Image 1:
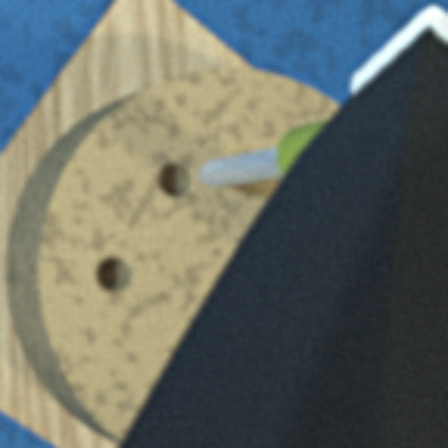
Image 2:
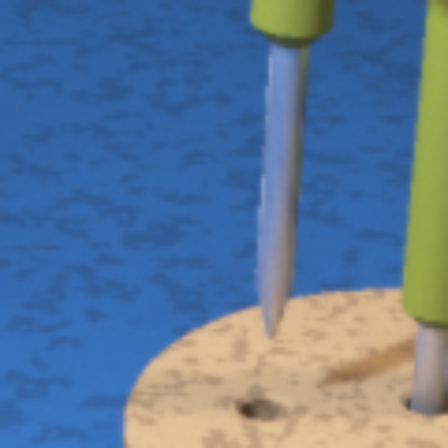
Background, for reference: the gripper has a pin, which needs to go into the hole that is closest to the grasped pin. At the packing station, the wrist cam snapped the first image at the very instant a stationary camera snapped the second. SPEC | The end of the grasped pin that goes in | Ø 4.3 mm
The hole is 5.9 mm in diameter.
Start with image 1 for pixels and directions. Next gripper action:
It's lined up and straight, so slide it straight in.
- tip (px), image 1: (198, 176)
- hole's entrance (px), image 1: (176, 180)
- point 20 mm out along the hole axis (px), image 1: (222, 171)
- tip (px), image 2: (270, 338)
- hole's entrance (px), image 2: (265, 406)
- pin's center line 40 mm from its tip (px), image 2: (293, 4)
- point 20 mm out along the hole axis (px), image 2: (273, 252)
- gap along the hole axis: 8.9 mm
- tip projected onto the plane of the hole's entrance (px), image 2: (267, 404)
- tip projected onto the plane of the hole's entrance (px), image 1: (179, 179)
